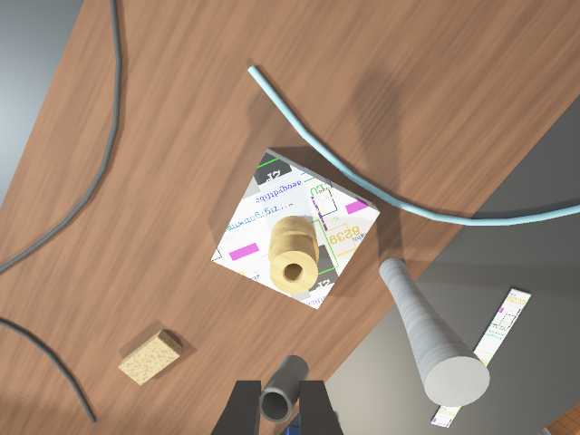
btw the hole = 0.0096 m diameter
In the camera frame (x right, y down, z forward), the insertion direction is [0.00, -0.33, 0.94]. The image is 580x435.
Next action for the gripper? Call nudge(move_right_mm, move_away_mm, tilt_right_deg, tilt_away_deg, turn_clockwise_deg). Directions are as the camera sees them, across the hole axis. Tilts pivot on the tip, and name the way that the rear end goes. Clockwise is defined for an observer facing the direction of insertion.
nudge(-0.1, 0.9, 15, 17, 0)
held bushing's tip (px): [294, 369]
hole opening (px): [293, 272]
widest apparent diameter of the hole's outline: 20 px
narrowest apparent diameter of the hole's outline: 17 px
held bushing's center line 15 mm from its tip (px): [280, 395]
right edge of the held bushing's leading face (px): [308, 371]
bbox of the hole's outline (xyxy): [284, 264, 303, 281]
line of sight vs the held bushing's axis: 30°
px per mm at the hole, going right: 2.1
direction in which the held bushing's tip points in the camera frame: [0.26, -0.03, 0.97]
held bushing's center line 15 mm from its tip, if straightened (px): [294, 411]
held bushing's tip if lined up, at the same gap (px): [294, 372]
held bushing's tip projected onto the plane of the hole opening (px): [293, 271]
